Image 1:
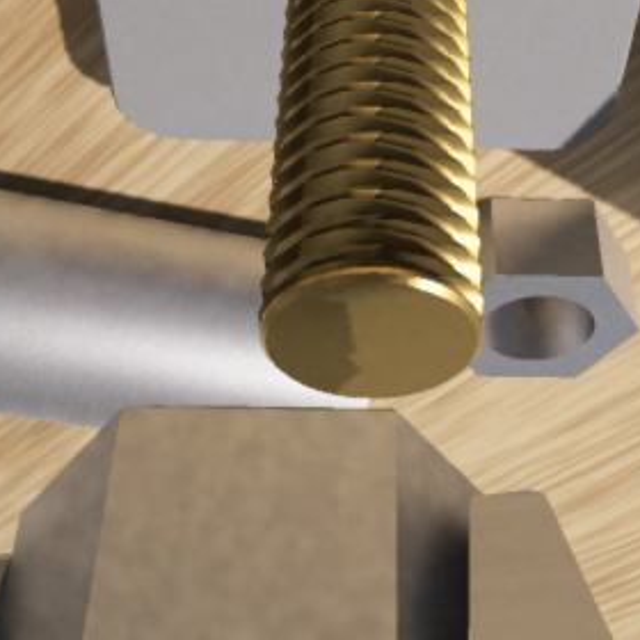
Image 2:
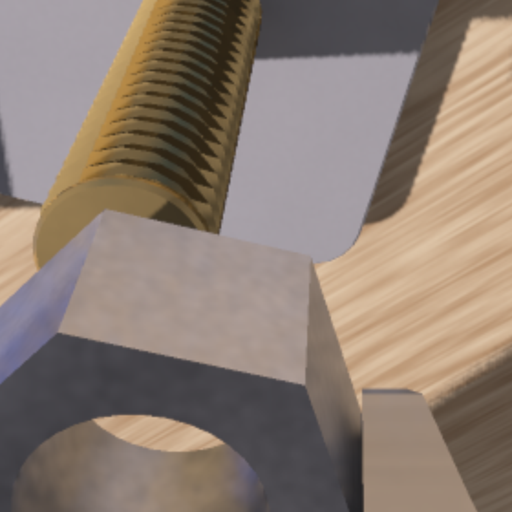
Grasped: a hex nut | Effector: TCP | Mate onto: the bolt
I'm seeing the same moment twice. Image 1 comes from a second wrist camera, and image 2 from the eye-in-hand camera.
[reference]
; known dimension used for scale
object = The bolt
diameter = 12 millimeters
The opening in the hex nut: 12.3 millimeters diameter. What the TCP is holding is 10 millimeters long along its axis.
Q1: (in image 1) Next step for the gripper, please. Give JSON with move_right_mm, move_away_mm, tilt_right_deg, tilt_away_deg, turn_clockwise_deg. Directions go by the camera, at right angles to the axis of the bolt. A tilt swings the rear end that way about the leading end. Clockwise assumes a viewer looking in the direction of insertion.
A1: {"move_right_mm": 4.7, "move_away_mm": -0.2, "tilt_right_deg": 0, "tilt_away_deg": -1, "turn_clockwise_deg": 0}
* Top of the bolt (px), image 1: (372, 343)
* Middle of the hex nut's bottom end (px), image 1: (267, 508)
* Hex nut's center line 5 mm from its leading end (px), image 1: (259, 617)
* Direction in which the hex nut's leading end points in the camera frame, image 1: [-0.03, -0.73, 0.68]
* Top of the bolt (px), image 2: (121, 258)
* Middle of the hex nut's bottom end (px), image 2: (172, 368)
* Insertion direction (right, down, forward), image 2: [0.00, -0.40, 0.92]
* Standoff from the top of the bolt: 8.9 mm
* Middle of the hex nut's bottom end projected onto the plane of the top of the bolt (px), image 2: (193, 273)
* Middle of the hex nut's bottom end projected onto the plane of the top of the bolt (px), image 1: (280, 343)
